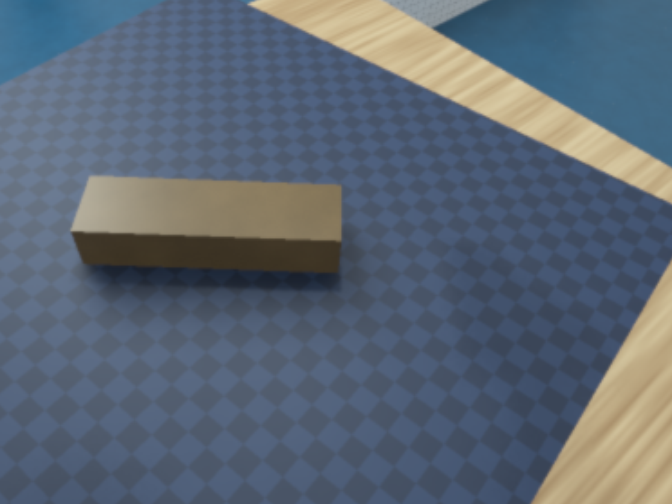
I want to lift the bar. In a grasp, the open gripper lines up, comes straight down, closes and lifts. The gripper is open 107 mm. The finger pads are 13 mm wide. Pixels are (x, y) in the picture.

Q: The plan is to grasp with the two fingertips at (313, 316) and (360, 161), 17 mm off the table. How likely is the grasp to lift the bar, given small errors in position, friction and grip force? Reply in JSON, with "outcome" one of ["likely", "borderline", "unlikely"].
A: {"outcome": "borderline"}
